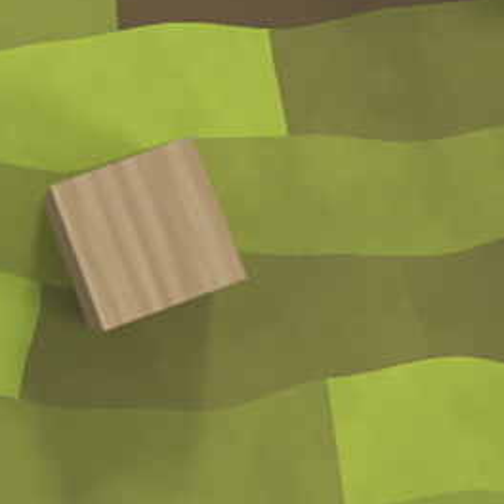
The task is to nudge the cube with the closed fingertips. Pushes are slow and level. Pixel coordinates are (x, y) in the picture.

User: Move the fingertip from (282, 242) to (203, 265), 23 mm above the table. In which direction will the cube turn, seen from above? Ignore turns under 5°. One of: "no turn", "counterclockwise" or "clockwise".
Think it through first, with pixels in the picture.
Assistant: In the picture, it goes mostly left.
The center of mass is at (136, 236).
The push's line passes below the center of mass.
Pushing left, below the center of mass, turns it clockwise.
Answer: clockwise
